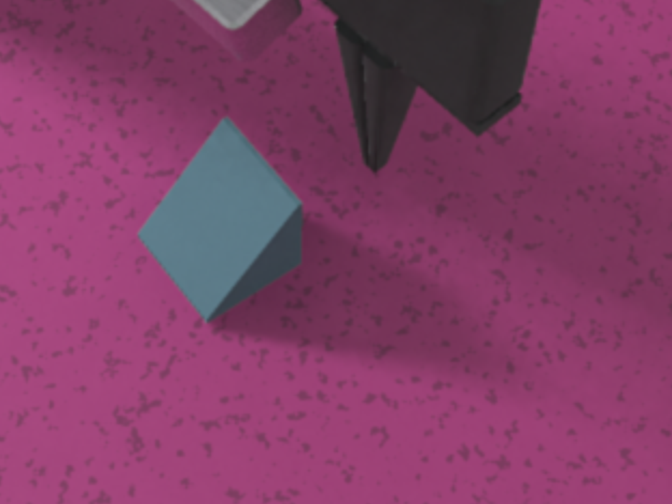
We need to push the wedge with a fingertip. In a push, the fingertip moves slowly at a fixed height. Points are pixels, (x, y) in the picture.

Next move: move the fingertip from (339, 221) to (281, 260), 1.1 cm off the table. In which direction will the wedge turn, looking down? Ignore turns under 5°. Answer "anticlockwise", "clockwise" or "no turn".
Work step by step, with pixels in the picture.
In the picture, it goes mostly left.
The center of mass is at (231, 221). Projected to the push's height, it's at (232, 227).
The push's line passes below the center of mass.
Pushing left, below the center of mass, turns it clockwise.
Answer: clockwise
